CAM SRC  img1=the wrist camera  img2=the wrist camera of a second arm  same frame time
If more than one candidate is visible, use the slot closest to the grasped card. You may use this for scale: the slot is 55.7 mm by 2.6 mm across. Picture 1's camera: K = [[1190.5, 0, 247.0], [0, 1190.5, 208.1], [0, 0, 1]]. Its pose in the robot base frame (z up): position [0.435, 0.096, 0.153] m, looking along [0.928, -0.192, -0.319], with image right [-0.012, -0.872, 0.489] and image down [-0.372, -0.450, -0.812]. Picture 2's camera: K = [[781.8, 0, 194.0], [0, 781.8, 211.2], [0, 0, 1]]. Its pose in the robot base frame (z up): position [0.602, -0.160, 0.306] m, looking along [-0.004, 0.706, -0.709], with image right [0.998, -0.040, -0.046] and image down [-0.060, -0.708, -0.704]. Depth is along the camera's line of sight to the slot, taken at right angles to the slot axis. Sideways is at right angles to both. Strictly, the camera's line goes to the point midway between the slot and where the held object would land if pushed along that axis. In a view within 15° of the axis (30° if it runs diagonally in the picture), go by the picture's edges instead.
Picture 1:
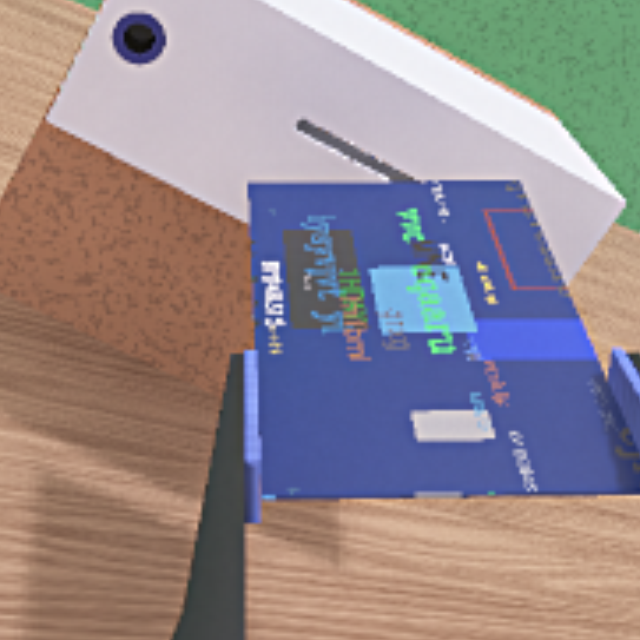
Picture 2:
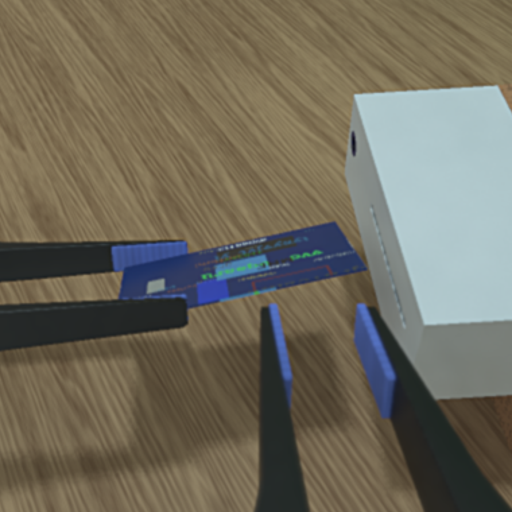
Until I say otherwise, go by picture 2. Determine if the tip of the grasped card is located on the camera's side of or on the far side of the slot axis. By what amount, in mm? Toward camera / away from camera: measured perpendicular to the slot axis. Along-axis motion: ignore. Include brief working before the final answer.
Picture 2: tip at (350, 243), slot at (386, 261)
Picture 1: tip at (383, 183), slot at (413, 185)
Let g be the gap along the axis, d the offset away from picture 2's camera, and s the offset downward in picture 2
s ≈ -7.2 mm
In picture 2 it looks 12.4 mm out along the axis: 0.97 g + 0.23 d = 12.4
In picture 1 it looks -5.2 mm across the axis (right is positive): -1.0 d - 0.06 s = -5.2
Solving: g = 11.4 mm, d = 5.6 mm
=> far side, 5.6 mm

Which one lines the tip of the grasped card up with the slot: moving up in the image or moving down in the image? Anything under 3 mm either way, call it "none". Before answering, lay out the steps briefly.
Tip at (350, 243), slot at (386, 261)
Gap along the axis ≈ 11.4 mm
Pushed straight in, it lands at (381, 241)
Its miss has a component of 20.2 px up in the image
Scale that way ≈ 2.8 px/mm
Offset = 20.2 / 2.8 = 7.2 mm
=> down

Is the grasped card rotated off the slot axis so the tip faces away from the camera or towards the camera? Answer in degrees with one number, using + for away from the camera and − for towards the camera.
-3

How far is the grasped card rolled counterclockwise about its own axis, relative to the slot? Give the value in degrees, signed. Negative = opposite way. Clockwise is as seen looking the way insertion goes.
29
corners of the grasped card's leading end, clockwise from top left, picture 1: (254, 182), (512, 180), (512, 183), (254, 186)
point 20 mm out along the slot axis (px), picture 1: (427, 222)
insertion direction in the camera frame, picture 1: [-0.01, -0.37, 0.93]
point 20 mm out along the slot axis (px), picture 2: (330, 264)
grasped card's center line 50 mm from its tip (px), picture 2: (215, 272)
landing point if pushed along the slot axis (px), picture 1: (377, 163)
